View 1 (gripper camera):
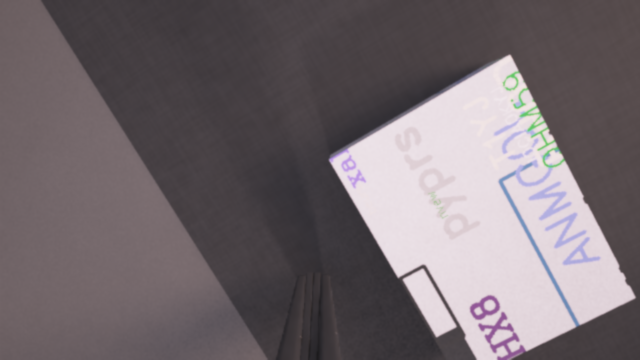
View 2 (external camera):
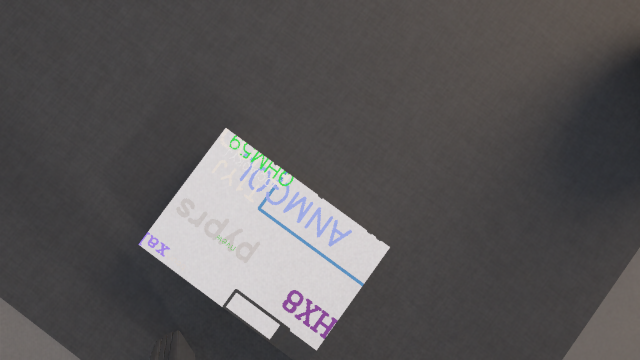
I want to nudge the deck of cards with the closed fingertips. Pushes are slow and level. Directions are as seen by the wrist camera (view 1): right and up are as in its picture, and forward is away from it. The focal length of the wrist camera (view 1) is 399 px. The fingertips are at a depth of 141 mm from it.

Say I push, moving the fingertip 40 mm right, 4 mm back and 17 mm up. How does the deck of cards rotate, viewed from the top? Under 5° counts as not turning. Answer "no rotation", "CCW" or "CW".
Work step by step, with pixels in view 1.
The push goes from [314, 286] to [431, 239].
In view 1, it goes mostly right.
The center of mass is at [474, 222].
The push's line passes through the center of mass.
Pushing right, through the center of mass, slides it with almost no turn.
Answer: no rotation
